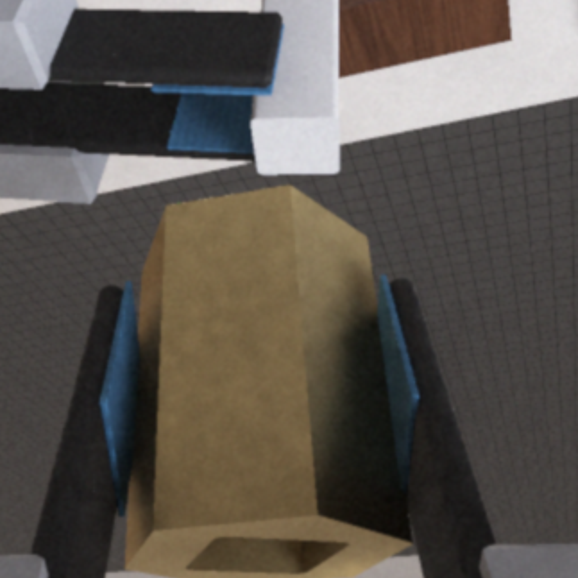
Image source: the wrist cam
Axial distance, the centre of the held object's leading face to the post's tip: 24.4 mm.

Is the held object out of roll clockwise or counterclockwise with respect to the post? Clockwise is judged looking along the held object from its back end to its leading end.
clockwise

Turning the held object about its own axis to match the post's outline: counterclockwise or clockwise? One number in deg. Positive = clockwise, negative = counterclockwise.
-23

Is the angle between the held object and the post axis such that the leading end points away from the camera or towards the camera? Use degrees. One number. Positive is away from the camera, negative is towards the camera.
0

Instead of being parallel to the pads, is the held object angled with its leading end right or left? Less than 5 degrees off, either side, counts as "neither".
neither

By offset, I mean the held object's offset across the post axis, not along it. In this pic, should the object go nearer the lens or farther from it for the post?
Farther

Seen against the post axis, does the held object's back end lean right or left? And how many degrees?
6 degrees right

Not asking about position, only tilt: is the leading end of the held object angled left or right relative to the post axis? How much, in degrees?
6 degrees left

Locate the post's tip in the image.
(296, 147)

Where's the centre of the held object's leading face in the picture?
(251, 252)

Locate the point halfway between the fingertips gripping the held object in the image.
(257, 332)

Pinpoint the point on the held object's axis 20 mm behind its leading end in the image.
(258, 406)

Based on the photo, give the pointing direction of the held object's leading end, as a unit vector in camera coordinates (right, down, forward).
[-0.03, -0.80, 0.61]

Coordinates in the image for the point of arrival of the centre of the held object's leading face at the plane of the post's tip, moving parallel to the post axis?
(262, 109)

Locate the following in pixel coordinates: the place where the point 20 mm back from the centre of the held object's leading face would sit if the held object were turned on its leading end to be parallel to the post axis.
(240, 406)
